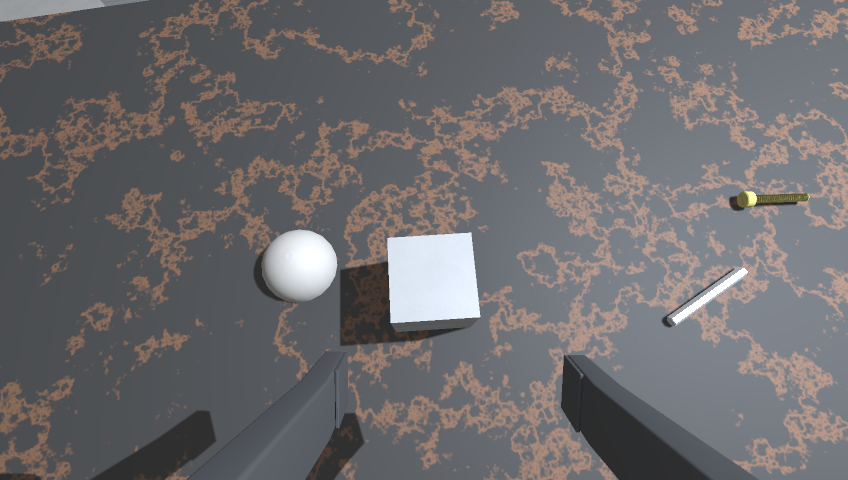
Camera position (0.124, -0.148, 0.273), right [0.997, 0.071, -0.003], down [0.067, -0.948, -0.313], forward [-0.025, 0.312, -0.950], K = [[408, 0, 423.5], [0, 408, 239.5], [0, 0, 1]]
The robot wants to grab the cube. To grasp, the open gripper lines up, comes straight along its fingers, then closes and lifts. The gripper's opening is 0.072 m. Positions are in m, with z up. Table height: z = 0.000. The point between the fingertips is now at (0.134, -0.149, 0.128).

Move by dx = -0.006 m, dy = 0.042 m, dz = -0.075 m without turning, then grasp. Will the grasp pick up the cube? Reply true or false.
false

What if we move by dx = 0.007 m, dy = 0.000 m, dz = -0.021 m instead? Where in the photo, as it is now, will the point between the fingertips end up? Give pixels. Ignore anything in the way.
(469, 380)

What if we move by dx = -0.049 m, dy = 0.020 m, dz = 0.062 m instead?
(247, 267)
